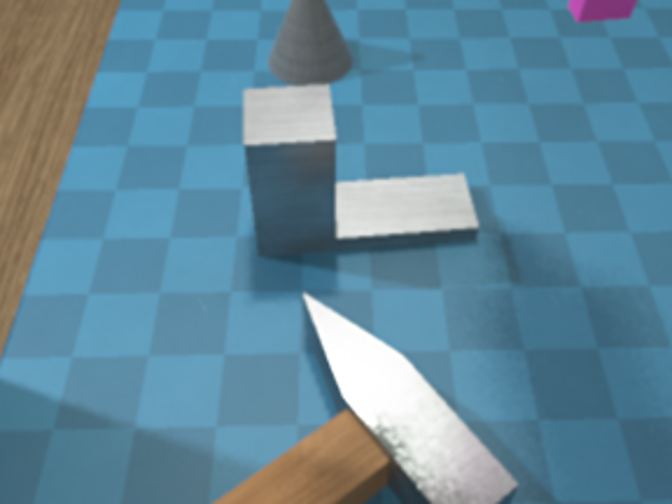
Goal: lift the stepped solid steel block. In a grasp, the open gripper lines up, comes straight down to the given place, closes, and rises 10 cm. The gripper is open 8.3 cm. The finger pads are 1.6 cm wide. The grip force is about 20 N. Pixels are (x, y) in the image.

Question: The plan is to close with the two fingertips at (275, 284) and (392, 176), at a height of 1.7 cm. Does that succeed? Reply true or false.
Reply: false
